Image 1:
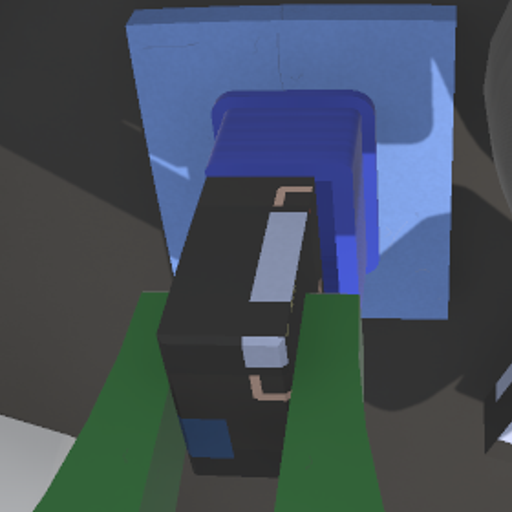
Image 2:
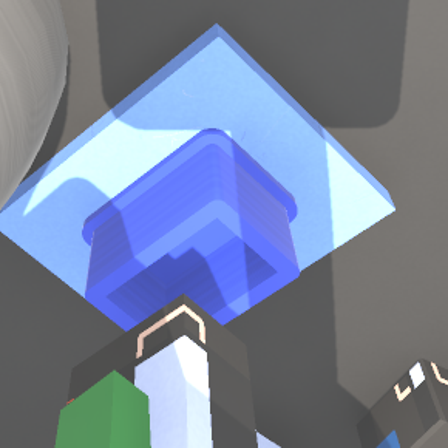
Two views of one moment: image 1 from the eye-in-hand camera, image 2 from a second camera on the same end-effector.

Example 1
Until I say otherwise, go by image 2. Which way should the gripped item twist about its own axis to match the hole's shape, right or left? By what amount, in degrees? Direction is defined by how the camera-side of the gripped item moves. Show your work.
Across its leading end, its midline runs from [106, 386] to [211, 318]
Matched to the hole, that would run from [106, 386] to [211, 318]
So it's rolled about 0°
Answer: 0 degrees

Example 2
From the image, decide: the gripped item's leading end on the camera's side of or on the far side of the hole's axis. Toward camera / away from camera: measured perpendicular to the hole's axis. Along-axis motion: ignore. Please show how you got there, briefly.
Image 2: leading end at [157, 353], hole at [190, 284]
Image 1: leading end at [269, 246], hole at [286, 250]
Let g be the gap along the axis, d the offset away from image 2's camera, and s the offset to the right in image 2
s ≈ -5.3 mm
In image 2 it looks 9.8 mm out along the axis: 0.71 g + 0.7 d + 0.02 s = 9.8
In image 1 it looks 0.0 mm out along the axis: 0.65 g - 0.36 d + 0.67 s = 0.0
Solving: g = 8.5 mm, d = 5.5 mm
Answer: far side
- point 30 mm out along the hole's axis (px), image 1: [256, 406]
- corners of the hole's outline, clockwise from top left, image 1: [226, 181], [331, 181], [341, 313], [246, 311]
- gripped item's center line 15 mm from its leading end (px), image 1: [252, 324]
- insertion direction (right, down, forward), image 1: [0.00, -0.71, 0.70]
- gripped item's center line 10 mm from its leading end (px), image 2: [156, 413]
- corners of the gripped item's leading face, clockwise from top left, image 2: [78, 365], [183, 294], [239, 340], [133, 407]
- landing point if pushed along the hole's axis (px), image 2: [158, 309]
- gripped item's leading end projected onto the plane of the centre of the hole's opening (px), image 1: [278, 208]
